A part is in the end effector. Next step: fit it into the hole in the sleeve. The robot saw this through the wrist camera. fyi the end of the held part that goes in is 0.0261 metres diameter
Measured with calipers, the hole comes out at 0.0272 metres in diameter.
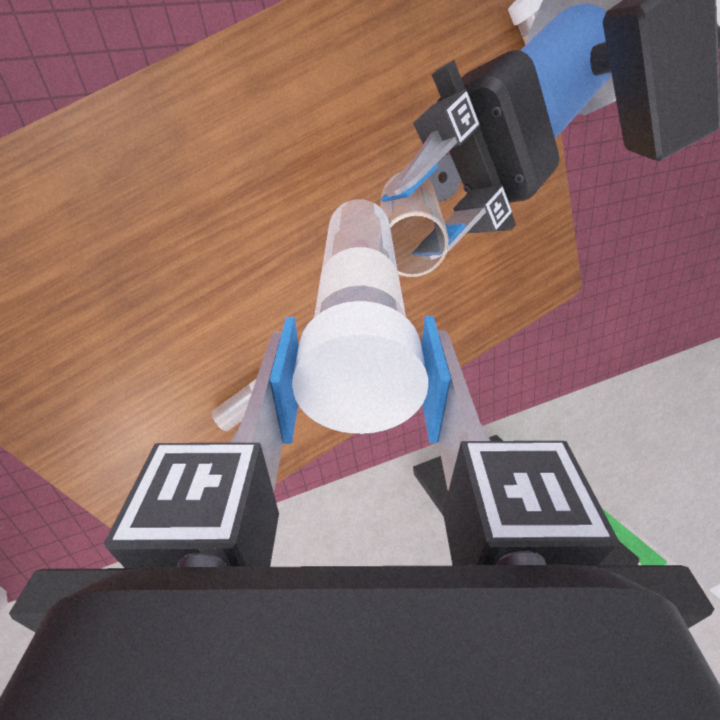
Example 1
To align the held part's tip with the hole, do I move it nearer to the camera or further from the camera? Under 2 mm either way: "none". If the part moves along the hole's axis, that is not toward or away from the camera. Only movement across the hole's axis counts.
further
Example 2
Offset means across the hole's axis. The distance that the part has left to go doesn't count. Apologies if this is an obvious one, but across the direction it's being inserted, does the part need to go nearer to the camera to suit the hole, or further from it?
further
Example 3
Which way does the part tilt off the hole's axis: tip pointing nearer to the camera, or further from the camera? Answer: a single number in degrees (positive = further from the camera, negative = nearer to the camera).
1.0
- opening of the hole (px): (413, 246)
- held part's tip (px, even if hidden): (359, 230)
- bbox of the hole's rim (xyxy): [383, 215, 445, 274]
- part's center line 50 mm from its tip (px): (359, 286)
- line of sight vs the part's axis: 20.7°
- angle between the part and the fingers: 0.0°
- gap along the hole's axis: 1 mm
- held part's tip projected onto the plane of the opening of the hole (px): (359, 229)
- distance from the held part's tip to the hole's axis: 25 mm
